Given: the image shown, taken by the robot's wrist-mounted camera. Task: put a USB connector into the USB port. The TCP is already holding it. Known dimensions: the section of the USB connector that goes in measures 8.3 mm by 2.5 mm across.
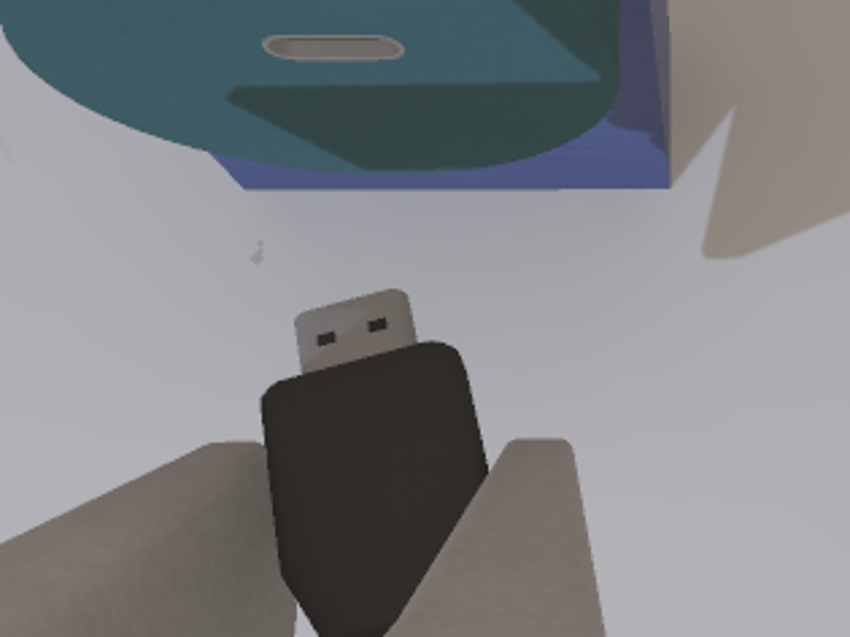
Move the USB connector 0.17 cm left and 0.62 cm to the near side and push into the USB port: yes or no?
No. Tilt the USB connector's back end 8° left and 30° to the far side, pivoting on its tip. Then make that move, and guide it straight in.
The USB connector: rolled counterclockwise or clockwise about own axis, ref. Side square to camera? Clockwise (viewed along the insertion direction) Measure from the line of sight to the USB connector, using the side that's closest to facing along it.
Counterclockwise
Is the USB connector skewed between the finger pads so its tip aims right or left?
Left
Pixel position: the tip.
(351, 309)
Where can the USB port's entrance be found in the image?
(333, 47)
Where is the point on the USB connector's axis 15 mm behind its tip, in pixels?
(379, 473)
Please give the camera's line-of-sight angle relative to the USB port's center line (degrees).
66
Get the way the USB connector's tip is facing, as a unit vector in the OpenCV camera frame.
[-0.27, -0.80, 0.53]
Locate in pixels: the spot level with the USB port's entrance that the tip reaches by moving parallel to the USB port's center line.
(357, 85)
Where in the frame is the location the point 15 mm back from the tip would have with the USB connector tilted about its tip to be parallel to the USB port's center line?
(346, 515)
